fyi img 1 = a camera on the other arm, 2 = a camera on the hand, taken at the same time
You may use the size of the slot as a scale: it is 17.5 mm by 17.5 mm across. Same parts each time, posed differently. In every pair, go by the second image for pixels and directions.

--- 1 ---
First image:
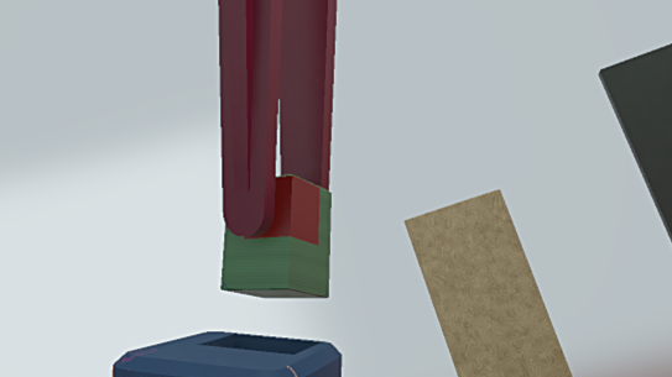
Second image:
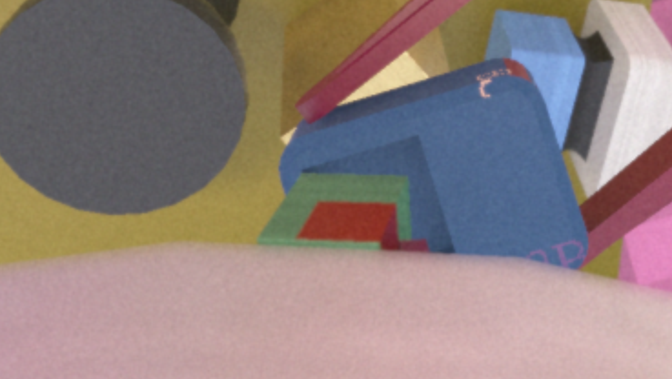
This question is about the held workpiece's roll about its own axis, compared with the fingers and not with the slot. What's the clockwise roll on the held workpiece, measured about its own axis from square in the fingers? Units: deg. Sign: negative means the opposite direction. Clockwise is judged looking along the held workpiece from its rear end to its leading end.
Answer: -1

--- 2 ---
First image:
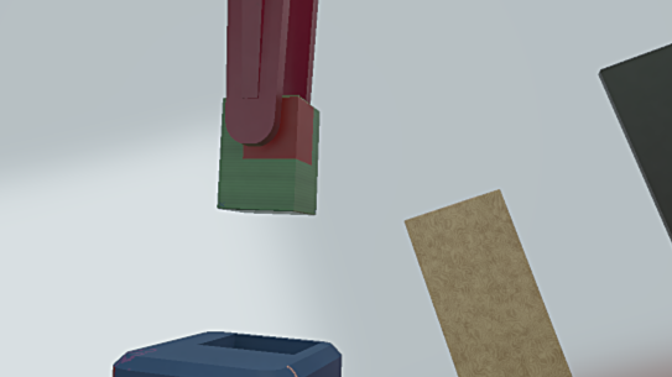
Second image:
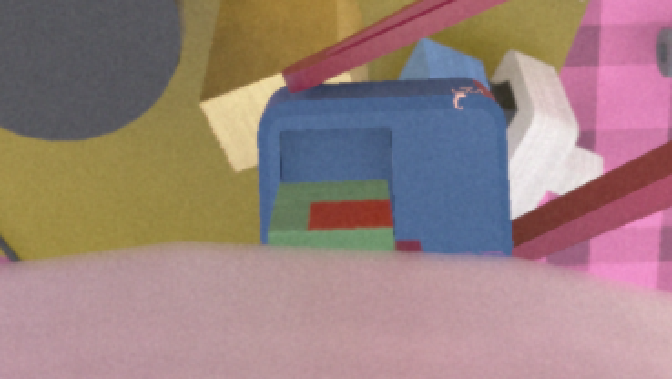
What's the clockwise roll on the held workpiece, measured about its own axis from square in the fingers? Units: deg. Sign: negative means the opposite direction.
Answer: 0
